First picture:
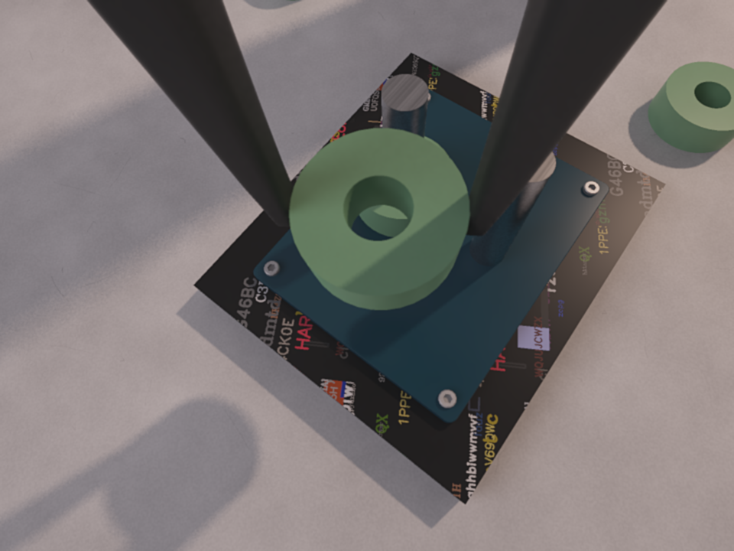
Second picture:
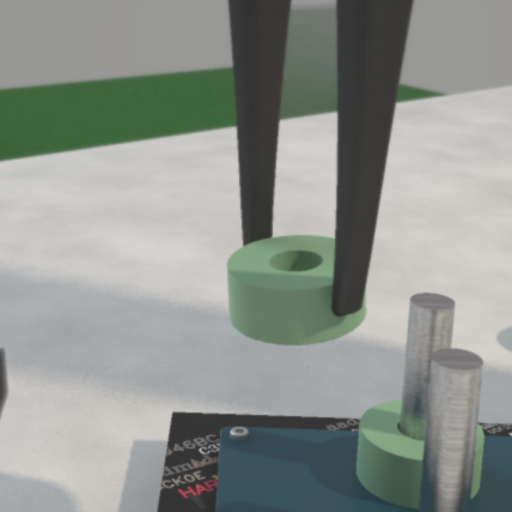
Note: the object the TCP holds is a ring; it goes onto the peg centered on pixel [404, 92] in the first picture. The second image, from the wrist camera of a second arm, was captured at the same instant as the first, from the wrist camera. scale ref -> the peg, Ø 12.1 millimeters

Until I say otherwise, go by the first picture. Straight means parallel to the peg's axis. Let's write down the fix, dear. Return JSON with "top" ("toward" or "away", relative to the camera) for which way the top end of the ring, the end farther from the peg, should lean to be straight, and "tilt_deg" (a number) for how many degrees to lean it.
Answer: {"top": "away", "tilt_deg": 6}

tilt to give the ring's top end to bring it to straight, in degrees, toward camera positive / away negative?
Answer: -6°

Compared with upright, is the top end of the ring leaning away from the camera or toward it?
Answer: toward

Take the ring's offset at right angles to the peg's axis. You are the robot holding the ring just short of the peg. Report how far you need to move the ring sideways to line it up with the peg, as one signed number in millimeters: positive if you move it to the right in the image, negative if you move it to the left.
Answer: +5 mm

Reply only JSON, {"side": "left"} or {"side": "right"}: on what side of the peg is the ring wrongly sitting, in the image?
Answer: {"side": "left"}

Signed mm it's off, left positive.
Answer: 5 mm

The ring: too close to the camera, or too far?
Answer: Too close

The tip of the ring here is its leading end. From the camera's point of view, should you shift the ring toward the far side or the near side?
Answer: The far side
